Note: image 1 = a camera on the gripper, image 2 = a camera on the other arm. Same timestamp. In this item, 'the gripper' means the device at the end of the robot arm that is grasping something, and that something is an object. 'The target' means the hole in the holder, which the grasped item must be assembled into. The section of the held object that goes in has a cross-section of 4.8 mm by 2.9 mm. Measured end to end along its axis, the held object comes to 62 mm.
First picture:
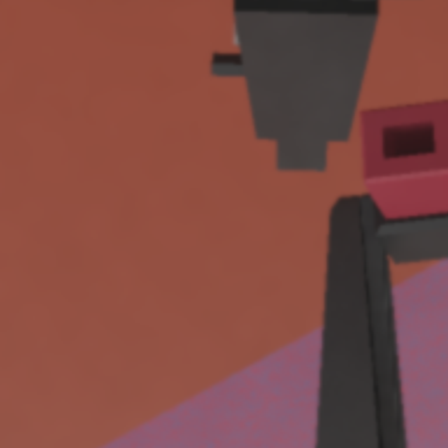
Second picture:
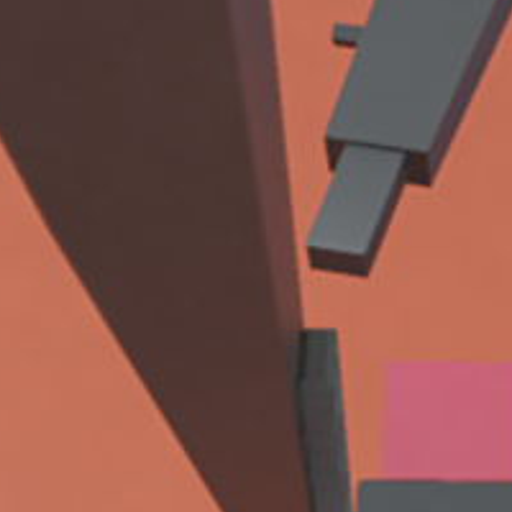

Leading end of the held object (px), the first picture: (301, 157)
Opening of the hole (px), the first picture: (408, 139)
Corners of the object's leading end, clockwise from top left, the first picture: (278, 143), (326, 144), (325, 172), (277, 170)
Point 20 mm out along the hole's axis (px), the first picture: (366, 64)
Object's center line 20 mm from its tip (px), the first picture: (303, 85)
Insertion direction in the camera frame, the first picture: [0.26, 0.47, 0.84]
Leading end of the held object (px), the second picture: (335, 261)
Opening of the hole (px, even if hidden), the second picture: (454, 394)
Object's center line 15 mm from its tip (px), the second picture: (392, 124)
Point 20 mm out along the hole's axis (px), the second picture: (457, 205)
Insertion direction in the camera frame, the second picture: [-0.03, 0.81, -0.58]
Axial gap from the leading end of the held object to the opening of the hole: 9.4 mm
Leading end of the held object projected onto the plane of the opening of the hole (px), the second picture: (329, 354)
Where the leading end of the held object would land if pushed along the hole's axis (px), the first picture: (324, 188)
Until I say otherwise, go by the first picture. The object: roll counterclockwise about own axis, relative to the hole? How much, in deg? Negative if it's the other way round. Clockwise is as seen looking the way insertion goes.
-4
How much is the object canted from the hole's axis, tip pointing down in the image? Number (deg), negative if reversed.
-2
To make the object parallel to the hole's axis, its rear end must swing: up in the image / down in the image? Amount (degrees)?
2° up
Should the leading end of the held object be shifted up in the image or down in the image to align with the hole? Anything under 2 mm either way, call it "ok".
Up
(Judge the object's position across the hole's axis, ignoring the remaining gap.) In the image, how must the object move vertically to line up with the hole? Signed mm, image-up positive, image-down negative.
+4.5 mm
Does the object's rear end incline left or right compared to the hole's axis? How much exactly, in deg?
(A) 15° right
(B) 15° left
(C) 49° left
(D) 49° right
A
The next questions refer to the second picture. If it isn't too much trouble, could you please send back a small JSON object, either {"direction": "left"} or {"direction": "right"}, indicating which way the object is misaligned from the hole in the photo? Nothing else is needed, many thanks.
{"direction": "left"}
